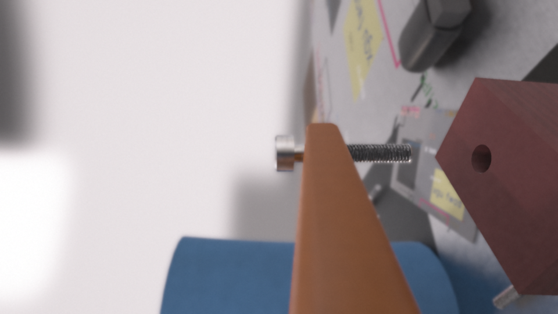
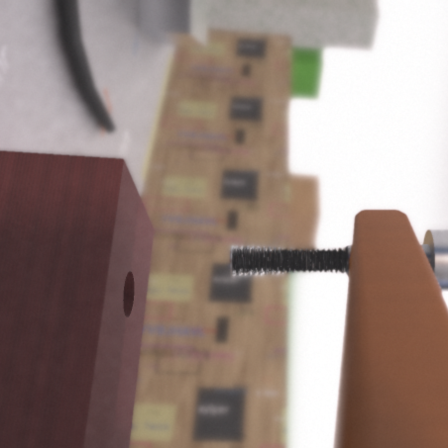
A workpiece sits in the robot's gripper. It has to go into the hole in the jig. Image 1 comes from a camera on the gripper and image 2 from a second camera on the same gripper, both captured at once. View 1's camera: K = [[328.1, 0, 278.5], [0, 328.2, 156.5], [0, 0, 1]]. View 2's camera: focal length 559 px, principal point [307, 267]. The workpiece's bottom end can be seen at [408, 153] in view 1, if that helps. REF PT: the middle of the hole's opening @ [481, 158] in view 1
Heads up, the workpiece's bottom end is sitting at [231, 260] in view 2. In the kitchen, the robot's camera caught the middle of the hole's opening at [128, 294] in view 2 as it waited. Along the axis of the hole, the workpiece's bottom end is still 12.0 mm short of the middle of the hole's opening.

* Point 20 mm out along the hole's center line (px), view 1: [378, 152]
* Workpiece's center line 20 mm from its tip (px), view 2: [400, 260]
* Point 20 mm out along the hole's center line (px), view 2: [296, 301]
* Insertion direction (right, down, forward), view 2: [-1.00, -0.05, -0.08]
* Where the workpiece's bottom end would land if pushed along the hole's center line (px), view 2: [128, 255]
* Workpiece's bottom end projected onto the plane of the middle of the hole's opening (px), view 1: [465, 156]
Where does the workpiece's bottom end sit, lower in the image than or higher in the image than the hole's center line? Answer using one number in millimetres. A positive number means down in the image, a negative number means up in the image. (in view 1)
-0.2
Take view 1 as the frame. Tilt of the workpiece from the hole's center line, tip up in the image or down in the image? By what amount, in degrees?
Up, 3.6°
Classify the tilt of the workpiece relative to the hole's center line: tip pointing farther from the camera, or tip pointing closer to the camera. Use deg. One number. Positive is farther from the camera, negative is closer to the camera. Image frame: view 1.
-4.2
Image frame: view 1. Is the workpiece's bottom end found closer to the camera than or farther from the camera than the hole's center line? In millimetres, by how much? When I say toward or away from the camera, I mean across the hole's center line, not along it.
Farther, 4.8 mm
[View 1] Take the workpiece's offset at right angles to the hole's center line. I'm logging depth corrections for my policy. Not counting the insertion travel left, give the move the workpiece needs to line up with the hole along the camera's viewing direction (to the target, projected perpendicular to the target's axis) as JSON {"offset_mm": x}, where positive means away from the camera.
{"offset_mm": -4.8}
